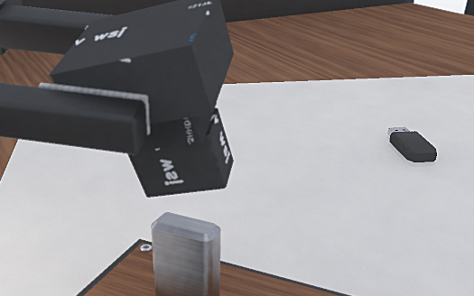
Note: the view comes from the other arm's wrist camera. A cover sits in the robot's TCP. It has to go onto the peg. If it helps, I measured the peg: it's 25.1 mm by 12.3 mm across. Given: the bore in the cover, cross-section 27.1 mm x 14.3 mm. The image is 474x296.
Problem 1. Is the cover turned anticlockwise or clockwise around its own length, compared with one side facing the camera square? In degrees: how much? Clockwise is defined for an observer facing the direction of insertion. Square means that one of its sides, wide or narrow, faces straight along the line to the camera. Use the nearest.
clockwise, 24°
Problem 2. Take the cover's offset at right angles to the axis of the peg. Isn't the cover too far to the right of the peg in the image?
Yes
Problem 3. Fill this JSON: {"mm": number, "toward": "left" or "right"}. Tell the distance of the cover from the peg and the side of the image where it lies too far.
{"mm": 2, "toward": "right"}
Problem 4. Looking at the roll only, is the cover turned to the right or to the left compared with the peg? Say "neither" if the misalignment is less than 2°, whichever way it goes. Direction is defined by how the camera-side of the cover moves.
right
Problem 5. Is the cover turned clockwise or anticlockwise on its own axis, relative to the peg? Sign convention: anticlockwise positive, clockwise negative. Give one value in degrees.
+13
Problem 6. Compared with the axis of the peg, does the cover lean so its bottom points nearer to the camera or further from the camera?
further
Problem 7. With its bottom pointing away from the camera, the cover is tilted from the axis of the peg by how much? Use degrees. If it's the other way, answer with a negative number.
+8
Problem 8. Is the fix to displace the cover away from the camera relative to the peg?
No
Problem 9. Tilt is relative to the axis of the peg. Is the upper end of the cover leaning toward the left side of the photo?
Yes
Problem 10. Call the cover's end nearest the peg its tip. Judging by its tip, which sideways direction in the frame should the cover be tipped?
Left
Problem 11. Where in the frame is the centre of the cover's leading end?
[190, 179]
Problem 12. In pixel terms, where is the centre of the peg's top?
[185, 222]
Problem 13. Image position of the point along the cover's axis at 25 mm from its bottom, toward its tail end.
[167, 116]
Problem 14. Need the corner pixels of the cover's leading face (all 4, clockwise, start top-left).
[157, 169], [234, 159], [226, 189], [145, 198]
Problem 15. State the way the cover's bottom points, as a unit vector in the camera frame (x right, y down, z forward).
[0.29, 0.71, 0.64]
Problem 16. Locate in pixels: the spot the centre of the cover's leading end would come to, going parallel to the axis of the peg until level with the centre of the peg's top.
[190, 218]
